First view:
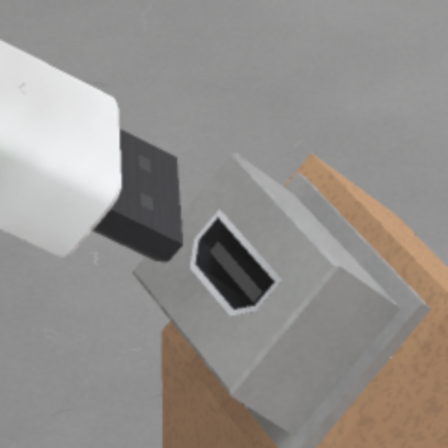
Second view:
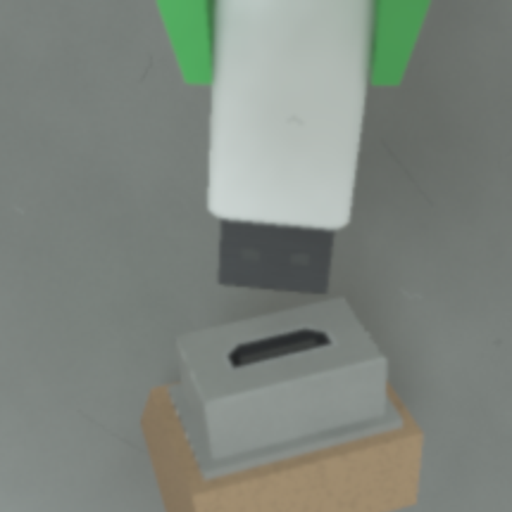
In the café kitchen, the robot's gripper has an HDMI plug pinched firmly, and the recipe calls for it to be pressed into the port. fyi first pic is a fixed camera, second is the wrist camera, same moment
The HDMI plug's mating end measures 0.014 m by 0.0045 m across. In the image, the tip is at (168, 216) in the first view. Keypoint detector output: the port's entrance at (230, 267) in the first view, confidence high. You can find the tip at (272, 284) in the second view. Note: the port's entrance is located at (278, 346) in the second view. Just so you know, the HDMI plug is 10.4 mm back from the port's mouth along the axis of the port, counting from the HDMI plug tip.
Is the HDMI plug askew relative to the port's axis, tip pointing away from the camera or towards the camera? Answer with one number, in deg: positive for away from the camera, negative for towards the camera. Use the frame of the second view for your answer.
-12
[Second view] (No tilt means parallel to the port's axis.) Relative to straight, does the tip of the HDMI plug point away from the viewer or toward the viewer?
toward
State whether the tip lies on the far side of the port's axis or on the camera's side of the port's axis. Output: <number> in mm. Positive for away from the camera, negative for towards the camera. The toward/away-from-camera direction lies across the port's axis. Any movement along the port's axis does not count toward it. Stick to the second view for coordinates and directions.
-1.0
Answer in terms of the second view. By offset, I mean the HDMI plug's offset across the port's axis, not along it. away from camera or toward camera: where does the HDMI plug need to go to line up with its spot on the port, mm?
away from camera, 1.0 mm
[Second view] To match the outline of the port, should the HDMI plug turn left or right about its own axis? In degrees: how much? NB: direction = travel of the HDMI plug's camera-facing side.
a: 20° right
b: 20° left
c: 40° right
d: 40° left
a
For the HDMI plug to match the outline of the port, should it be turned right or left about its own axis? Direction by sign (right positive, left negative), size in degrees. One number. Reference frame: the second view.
+20
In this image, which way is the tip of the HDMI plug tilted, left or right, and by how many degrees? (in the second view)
Left, 8 degrees
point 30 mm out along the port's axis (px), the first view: (21, 127)
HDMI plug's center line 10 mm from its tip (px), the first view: (83, 174)
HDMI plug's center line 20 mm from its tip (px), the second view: (286, 113)
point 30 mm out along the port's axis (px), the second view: (263, 125)
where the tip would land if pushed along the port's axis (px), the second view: (277, 350)
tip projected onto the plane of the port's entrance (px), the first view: (237, 262)
